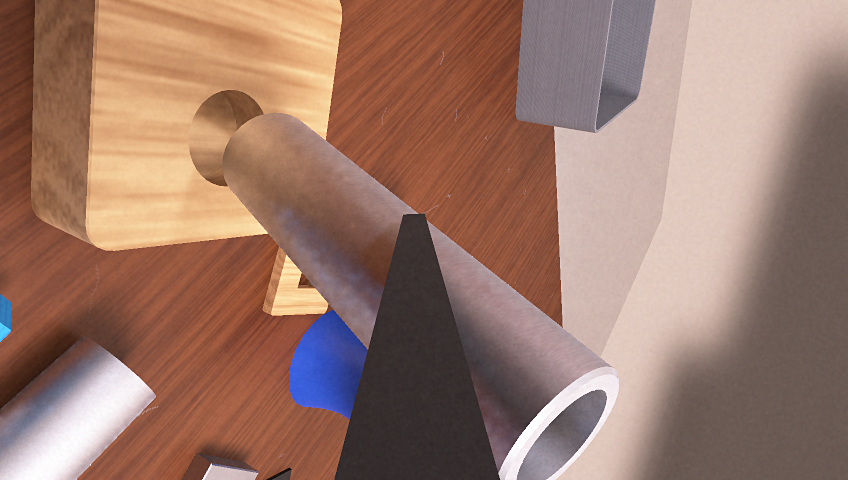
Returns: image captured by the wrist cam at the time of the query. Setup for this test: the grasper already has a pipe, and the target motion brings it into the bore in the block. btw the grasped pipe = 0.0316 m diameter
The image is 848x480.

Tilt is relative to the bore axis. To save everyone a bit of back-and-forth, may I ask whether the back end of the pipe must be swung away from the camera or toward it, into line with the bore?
Away
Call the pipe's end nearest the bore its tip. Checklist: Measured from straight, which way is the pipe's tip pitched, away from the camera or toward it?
The tip is pitched 14° away from the camera.
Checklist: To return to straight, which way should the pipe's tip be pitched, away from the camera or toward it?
The tip should be pitched 14° toward the camera.
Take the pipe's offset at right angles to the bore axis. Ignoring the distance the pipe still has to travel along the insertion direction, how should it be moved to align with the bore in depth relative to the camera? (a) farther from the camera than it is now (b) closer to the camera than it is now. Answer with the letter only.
b
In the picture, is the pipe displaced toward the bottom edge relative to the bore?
Yes
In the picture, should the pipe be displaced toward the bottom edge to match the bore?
No
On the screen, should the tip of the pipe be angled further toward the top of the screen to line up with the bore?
No
